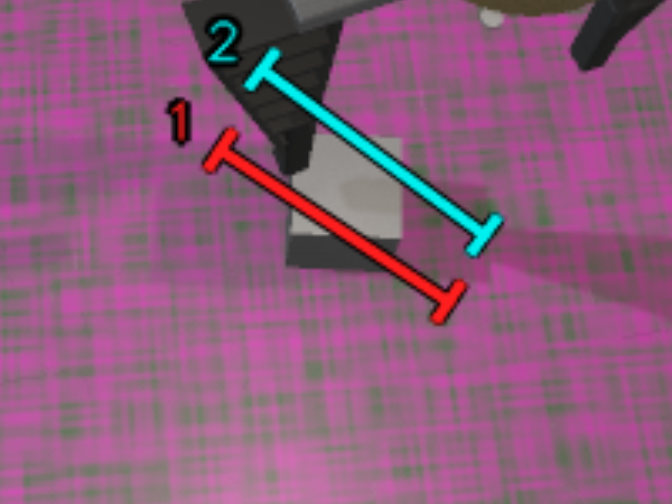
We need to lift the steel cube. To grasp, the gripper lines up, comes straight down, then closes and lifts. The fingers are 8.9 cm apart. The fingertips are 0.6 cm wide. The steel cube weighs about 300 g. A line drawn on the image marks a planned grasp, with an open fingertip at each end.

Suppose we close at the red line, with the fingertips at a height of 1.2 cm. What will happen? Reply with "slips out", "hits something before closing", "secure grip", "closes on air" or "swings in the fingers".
secure grip
